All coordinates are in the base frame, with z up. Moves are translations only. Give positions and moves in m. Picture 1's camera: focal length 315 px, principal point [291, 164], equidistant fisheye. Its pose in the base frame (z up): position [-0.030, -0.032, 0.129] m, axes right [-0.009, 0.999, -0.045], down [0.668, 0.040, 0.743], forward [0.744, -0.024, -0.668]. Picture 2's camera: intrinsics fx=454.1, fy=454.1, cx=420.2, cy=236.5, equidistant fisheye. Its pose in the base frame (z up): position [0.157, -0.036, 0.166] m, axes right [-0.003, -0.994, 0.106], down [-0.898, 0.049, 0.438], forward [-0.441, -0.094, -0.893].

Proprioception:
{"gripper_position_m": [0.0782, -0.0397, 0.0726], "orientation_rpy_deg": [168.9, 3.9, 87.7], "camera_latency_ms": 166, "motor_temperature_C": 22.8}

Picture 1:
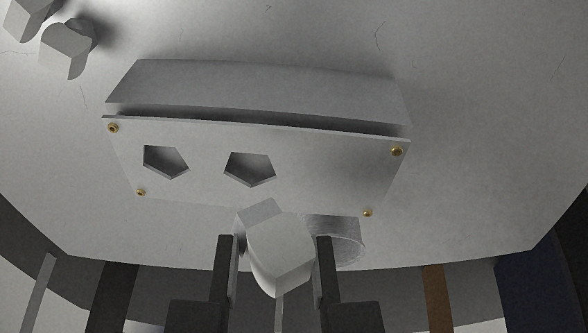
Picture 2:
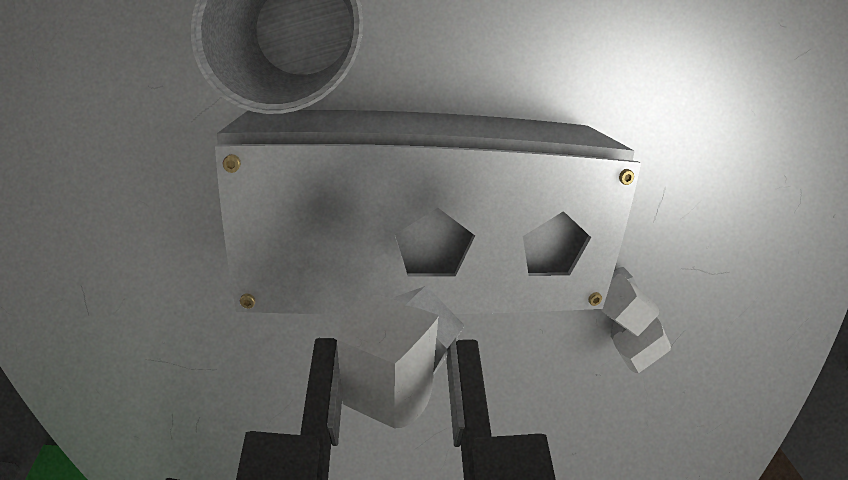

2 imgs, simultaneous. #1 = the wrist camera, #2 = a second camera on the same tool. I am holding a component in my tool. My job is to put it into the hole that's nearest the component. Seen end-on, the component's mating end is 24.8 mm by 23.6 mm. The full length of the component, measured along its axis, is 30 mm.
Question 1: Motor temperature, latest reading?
22.8 C

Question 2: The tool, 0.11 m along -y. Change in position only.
[0.0000, -0.1100, 0.0000]

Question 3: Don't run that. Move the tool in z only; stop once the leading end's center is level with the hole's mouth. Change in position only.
[0.0000, 0.0000, -0.0322]
